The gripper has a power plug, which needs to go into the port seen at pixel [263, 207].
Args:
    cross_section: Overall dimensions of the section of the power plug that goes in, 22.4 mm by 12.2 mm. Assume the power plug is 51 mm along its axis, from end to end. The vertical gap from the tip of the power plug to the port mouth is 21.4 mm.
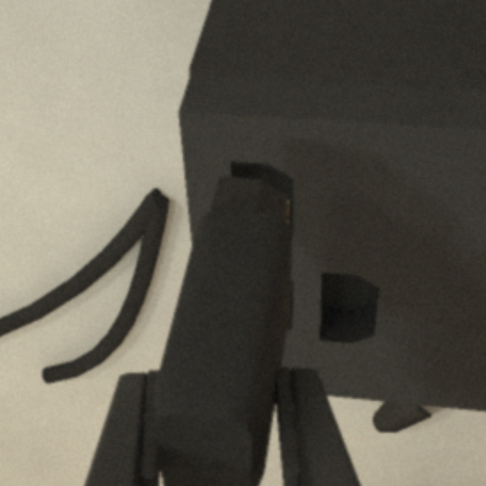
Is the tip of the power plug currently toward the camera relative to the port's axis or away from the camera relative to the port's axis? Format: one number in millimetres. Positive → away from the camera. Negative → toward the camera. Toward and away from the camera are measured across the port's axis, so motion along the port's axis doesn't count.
-14.6

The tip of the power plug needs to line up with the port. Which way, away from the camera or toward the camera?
Away
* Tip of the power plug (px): (254, 225)
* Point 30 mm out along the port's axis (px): (241, 314)
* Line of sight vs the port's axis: 42 degrees
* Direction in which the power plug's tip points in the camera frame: [0.17, -0.73, 0.67]
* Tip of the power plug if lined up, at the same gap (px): (248, 281)
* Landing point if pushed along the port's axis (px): (270, 151)
